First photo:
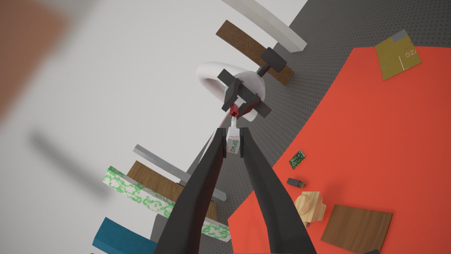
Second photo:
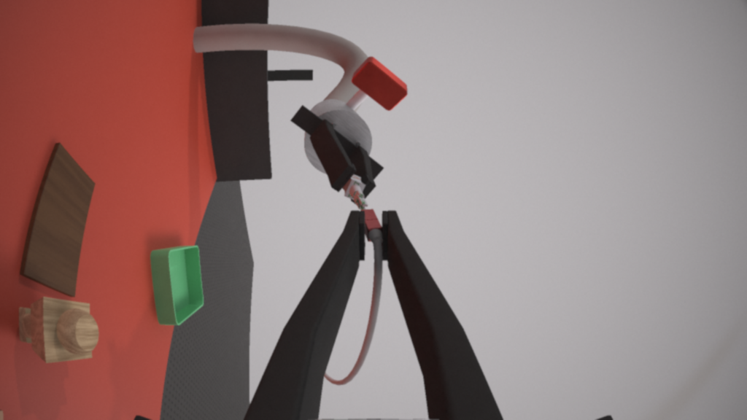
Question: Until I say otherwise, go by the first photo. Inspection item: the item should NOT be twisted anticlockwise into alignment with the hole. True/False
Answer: True
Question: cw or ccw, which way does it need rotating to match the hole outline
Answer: cw
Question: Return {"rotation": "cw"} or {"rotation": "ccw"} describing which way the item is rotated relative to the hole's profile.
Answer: {"rotation": "ccw"}
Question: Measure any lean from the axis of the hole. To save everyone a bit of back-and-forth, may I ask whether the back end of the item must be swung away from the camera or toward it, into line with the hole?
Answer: Toward
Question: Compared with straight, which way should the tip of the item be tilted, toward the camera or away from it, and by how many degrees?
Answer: Away from the camera, 2°
